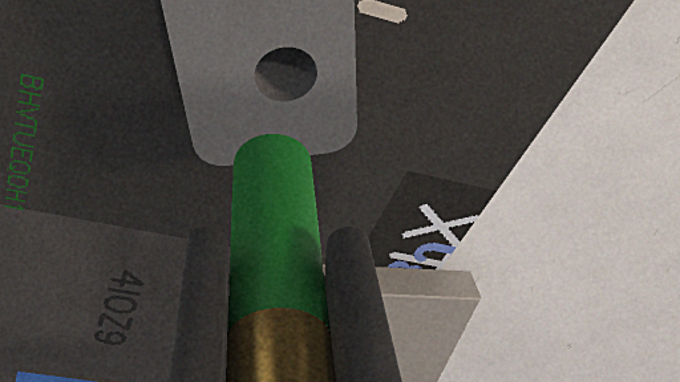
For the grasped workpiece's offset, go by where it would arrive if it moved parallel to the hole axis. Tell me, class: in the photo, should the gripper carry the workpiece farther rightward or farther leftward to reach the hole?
It should carry it farther rightward.

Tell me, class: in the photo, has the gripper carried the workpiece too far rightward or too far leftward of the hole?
It has carried it too far leftward.

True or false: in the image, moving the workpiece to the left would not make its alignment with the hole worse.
False

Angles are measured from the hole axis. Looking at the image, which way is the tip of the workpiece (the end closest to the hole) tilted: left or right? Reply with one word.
right

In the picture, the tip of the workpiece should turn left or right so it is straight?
left

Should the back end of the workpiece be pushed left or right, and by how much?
Right, 3°

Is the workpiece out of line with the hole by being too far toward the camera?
Yes
